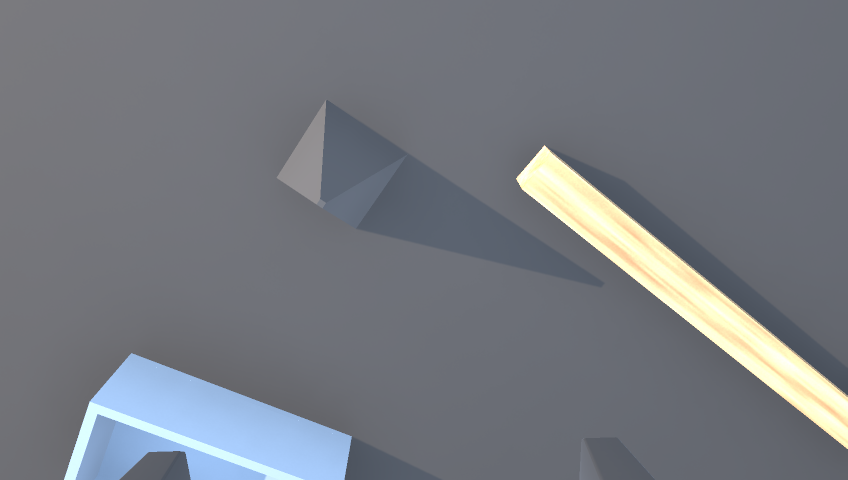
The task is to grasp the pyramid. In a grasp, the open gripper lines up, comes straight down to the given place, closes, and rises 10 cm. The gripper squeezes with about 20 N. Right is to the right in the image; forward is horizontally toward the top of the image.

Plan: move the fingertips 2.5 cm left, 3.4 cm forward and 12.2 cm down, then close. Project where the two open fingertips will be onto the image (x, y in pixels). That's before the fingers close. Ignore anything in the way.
[228, 143] and [430, 135]

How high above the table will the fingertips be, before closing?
2.4 cm

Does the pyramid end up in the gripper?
No

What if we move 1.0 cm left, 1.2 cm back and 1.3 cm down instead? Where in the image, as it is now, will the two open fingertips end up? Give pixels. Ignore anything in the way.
[170, 477] and [510, 466]

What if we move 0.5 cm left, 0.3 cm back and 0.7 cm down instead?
[176, 459] and [542, 448]

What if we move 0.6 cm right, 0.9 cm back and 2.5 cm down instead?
[260, 430] and [576, 420]

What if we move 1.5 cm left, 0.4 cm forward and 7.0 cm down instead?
[220, 289] and [467, 281]

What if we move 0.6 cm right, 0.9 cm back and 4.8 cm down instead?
[282, 371] and [555, 362]
